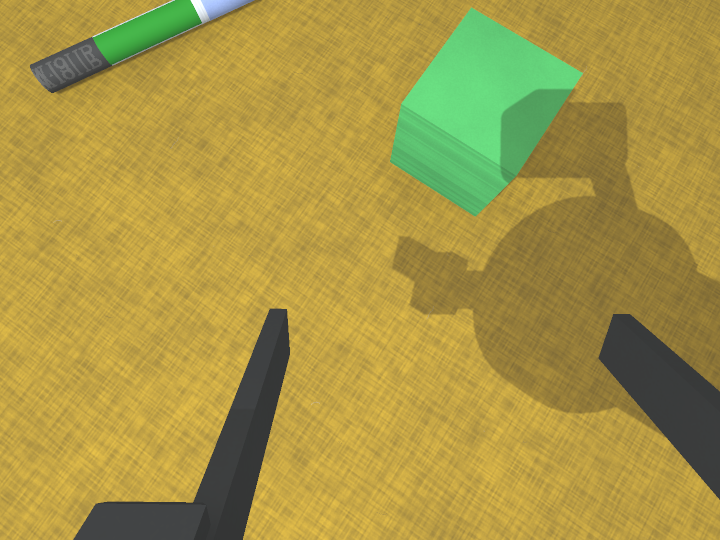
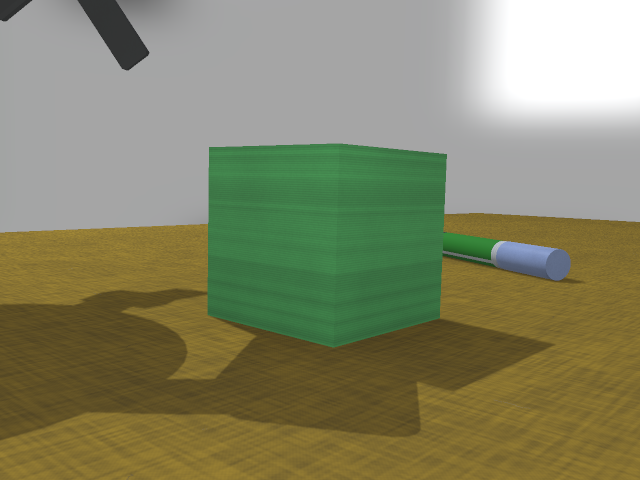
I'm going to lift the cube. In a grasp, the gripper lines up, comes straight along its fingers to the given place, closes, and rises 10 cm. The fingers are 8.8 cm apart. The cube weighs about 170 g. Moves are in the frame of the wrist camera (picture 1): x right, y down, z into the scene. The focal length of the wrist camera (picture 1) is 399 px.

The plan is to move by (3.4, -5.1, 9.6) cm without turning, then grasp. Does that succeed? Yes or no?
No

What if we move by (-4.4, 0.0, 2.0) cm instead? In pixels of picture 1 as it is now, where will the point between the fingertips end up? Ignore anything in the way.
(299, 321)

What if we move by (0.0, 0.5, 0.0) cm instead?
(446, 348)

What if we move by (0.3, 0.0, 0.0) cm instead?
(459, 332)

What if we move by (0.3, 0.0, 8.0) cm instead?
(416, 306)

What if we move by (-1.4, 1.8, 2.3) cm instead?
(391, 375)

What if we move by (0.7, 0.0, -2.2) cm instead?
(501, 347)

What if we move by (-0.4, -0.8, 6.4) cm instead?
(406, 292)

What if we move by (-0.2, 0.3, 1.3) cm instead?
(431, 334)
